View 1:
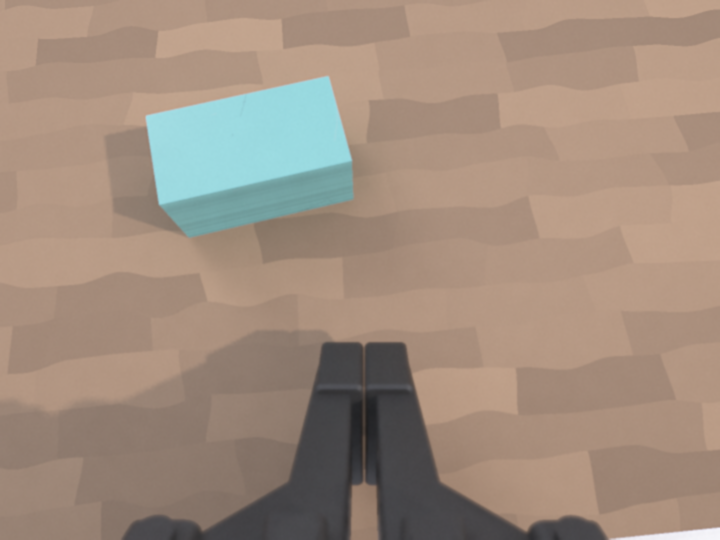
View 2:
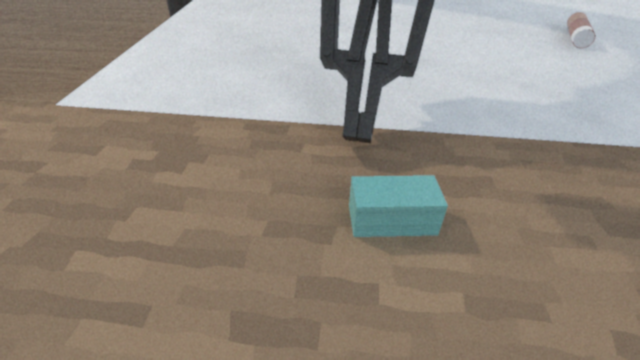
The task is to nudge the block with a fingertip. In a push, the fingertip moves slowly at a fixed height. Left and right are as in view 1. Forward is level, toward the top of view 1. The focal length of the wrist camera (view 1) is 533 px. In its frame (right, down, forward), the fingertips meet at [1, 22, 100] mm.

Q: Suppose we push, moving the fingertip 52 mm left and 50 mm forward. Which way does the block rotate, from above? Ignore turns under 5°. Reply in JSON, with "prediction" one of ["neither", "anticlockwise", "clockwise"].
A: {"prediction": "clockwise"}

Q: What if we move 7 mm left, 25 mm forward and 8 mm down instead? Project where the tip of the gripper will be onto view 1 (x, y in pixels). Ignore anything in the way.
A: [333, 270]

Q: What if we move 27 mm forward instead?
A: [363, 252]

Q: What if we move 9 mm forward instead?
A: [361, 338]
